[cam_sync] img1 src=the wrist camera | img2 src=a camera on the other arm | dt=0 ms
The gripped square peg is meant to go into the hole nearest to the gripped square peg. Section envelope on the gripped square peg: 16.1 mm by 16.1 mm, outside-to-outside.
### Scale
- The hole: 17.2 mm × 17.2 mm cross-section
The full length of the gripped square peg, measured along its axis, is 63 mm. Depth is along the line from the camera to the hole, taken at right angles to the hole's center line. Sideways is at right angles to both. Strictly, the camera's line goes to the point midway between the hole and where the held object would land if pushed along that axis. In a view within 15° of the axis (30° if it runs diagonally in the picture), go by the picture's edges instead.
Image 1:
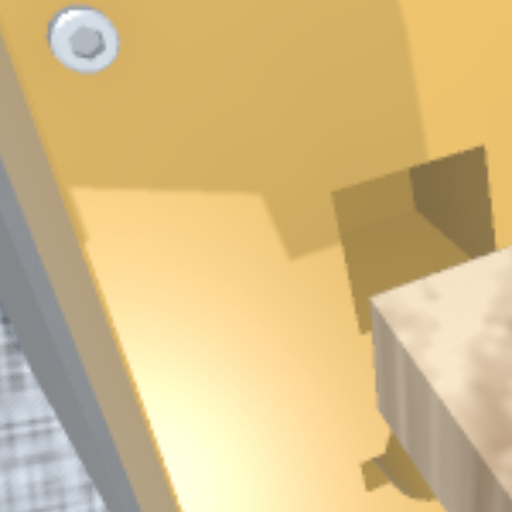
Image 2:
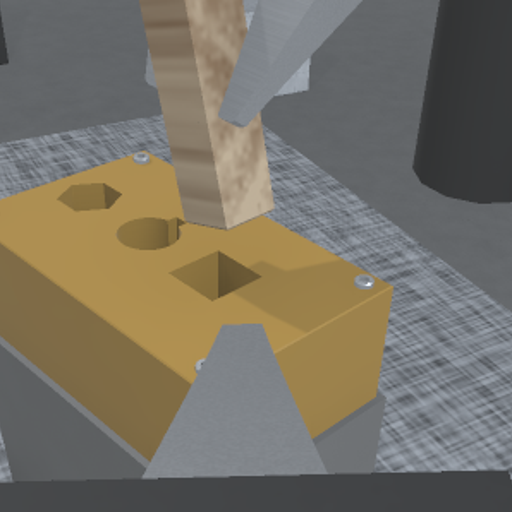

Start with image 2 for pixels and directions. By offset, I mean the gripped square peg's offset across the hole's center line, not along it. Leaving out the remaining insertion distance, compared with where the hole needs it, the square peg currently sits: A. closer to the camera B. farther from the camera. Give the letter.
B
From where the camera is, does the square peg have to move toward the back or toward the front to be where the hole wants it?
front
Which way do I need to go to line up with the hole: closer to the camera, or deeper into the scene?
Closer to the camera.
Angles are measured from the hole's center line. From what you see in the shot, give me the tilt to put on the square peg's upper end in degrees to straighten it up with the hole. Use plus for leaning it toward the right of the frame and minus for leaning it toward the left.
10°
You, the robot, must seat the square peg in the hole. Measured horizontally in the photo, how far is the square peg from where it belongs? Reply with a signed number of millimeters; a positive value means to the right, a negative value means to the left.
+4 mm
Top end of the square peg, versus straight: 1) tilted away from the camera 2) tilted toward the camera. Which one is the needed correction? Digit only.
2
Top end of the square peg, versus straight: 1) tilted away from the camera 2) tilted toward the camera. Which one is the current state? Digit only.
1
